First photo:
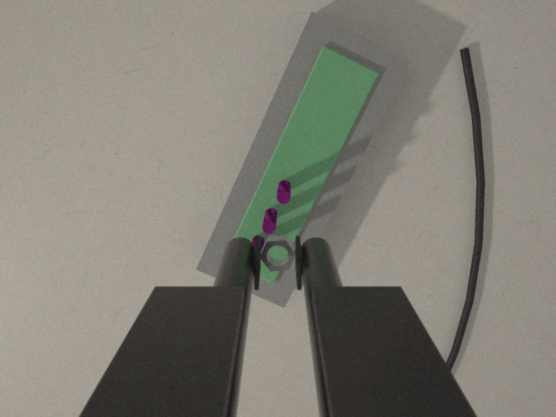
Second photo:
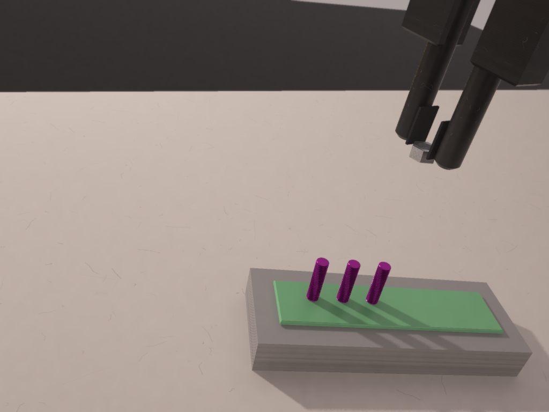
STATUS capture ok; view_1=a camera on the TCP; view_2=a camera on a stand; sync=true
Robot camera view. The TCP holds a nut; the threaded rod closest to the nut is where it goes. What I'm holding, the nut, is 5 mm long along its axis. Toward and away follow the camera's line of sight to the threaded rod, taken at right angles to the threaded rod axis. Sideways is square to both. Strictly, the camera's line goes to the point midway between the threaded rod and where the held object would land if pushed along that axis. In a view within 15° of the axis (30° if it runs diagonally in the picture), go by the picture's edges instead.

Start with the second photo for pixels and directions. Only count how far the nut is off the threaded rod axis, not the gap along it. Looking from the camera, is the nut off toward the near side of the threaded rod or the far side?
Near side
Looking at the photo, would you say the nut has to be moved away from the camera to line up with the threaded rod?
Yes
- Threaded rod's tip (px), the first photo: (283, 197)
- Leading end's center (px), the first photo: (278, 249)
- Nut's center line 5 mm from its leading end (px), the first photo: (277, 255)
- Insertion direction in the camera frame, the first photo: [0.03, -0.27, 0.96]
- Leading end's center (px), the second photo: (421, 158)
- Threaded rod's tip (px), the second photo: (385, 265)
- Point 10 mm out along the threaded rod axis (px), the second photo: (391, 248)
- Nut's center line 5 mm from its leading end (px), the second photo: (425, 146)
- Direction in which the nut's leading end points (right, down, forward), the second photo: [-0.14, 0.85, 0.51]
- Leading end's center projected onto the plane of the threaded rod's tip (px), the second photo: (381, 266)
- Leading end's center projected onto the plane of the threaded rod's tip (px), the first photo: (283, 203)
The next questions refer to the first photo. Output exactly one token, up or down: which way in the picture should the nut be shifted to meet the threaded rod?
up
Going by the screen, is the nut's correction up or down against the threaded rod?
The correction is up on the screen.
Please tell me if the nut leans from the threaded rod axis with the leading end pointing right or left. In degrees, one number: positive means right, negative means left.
3
